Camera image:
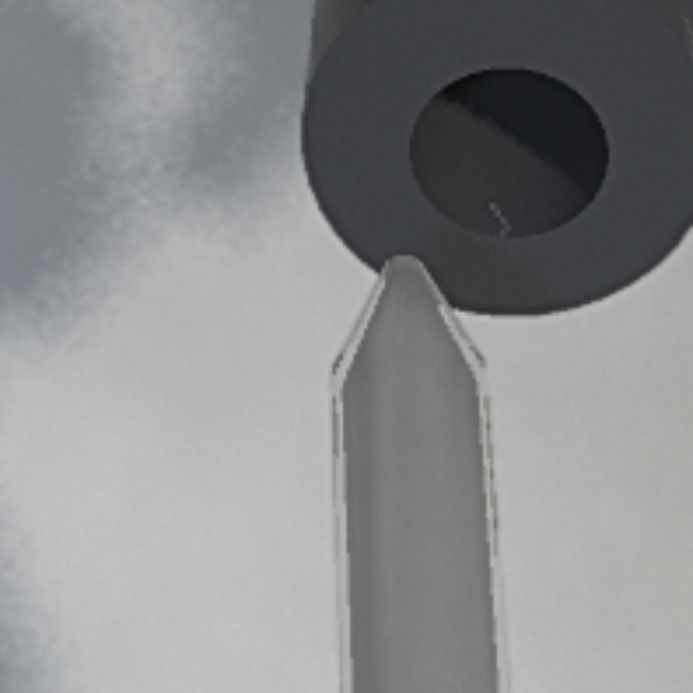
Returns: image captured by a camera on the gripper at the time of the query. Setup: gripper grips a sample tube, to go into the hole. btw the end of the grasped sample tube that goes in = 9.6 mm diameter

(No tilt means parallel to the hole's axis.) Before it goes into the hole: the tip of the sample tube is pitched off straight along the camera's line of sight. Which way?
Toward the lens
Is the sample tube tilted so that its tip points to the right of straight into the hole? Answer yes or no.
no
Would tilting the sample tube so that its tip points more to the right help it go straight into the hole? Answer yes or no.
yes
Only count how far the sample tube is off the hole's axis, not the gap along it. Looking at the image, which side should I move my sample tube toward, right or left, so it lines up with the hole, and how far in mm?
Right, 6.3 mm
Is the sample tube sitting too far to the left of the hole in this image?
Yes
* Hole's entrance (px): (509, 156)
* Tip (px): (403, 268)
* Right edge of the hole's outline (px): (608, 163)
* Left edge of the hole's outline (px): (409, 149)
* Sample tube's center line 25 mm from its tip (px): (421, 614)
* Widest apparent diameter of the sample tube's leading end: 39 px
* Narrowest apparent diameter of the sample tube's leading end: 28 px
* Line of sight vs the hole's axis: 38 degrees
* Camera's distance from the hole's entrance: 12.7 cm
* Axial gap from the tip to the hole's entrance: 10.4 mm
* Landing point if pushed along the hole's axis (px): (411, 154)
